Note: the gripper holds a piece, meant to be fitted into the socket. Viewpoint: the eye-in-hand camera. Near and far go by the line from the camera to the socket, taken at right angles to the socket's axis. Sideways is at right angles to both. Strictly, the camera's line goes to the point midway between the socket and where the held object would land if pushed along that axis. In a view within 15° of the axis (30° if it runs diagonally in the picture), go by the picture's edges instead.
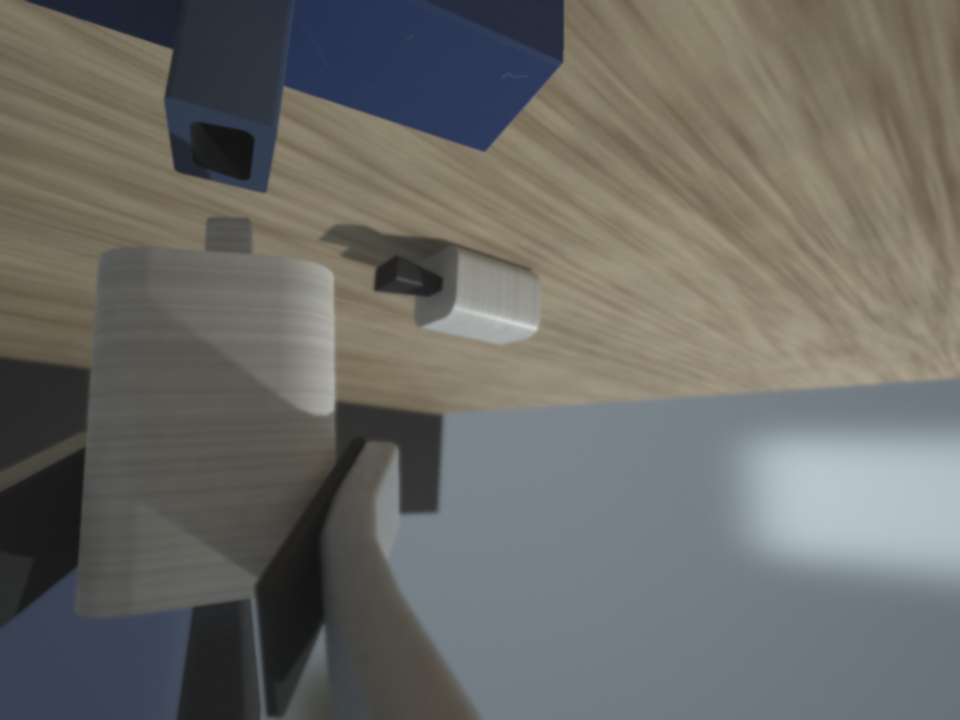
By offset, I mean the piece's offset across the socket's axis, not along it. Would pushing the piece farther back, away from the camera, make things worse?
Yes
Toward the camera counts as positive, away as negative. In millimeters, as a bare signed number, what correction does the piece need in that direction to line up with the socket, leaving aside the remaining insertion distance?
9.4
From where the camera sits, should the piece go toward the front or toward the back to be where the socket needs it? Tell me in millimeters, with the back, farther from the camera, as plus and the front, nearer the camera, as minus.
-9.4 mm
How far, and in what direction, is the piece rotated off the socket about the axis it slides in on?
6 degrees counterclockwise
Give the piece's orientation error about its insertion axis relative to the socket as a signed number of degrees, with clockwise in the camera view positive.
-6°
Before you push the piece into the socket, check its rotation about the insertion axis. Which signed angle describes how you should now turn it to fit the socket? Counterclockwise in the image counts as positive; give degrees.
-6°
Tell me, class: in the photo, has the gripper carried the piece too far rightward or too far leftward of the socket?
It has carried it too far rightward.
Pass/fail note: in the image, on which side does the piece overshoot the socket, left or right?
Right
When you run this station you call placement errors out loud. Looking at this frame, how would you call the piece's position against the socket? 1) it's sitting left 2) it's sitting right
2
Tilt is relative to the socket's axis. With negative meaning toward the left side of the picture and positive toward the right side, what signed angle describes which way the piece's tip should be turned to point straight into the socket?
+6°
